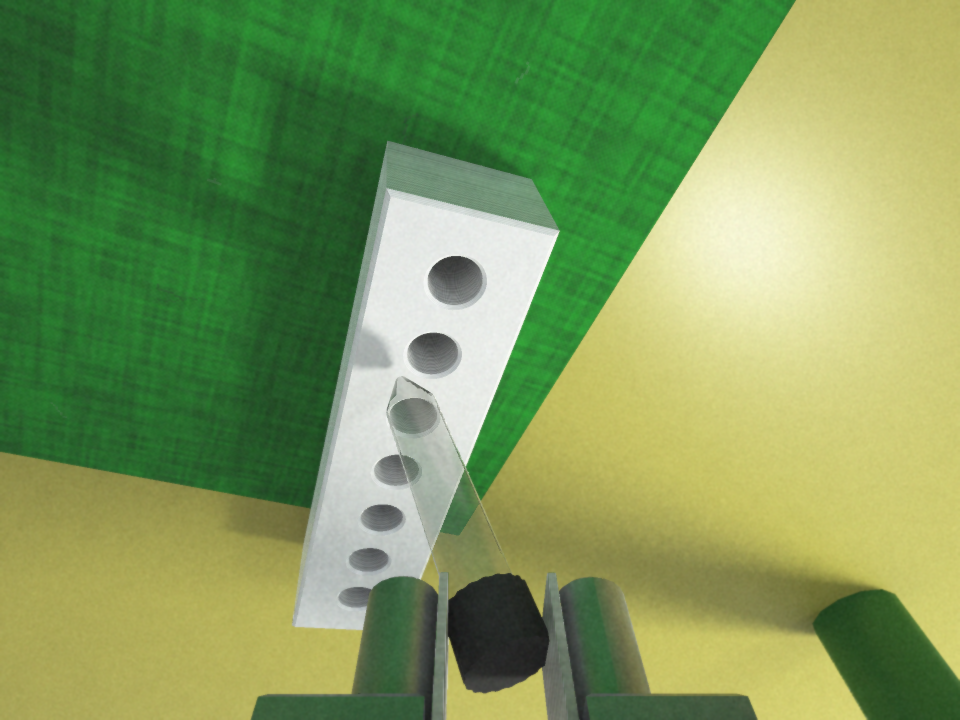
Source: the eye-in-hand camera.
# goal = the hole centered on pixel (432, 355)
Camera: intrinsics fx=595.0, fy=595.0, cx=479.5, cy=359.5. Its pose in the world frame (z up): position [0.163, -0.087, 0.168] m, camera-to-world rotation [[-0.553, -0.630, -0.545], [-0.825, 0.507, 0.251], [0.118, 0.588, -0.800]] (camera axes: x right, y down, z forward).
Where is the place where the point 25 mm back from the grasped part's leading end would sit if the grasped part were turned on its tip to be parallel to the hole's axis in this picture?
[402, 447]
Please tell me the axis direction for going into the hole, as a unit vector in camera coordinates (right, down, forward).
[-0.12, -0.59, 0.80]
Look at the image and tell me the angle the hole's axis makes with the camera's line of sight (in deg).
36
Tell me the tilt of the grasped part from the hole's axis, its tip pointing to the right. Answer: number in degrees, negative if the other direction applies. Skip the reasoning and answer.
-12
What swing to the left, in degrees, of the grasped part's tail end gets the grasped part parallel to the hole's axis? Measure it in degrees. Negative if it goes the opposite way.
12
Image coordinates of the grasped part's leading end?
[401, 381]
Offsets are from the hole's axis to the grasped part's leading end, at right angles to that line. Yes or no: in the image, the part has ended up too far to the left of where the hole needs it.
Yes
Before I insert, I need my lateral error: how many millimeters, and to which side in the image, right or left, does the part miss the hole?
8.8 mm, left
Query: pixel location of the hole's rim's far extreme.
[433, 376]
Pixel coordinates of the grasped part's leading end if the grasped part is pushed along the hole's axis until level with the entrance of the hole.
[400, 369]
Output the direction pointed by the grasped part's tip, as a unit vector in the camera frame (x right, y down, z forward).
[-0.33, -0.57, 0.75]
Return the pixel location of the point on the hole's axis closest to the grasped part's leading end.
[433, 366]
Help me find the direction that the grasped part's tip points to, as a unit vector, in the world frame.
[0.13, 0.17, -0.98]
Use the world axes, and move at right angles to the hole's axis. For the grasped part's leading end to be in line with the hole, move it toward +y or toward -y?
-y
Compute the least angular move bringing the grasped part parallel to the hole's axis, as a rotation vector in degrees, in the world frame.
[-10, 8, 0]
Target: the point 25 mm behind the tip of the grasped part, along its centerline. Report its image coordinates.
[425, 445]
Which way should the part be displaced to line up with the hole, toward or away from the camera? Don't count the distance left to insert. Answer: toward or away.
toward
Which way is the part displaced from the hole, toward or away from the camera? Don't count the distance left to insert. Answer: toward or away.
away
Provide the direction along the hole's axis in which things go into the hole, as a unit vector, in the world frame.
[0.00, 0.00, -1.00]
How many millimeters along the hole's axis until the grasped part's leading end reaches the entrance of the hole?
4.9 mm
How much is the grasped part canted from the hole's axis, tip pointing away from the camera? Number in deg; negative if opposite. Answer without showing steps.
-1
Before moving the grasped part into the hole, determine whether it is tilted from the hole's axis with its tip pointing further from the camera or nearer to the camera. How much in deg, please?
1° nearer
